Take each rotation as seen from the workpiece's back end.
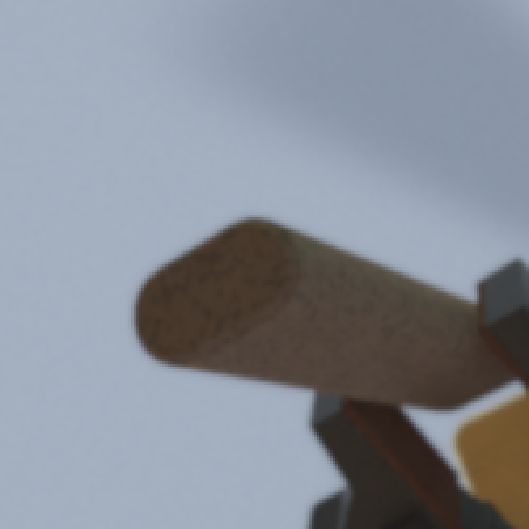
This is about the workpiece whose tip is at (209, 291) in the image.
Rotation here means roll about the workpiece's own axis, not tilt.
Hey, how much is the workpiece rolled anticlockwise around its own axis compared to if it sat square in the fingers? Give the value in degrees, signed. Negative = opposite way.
2
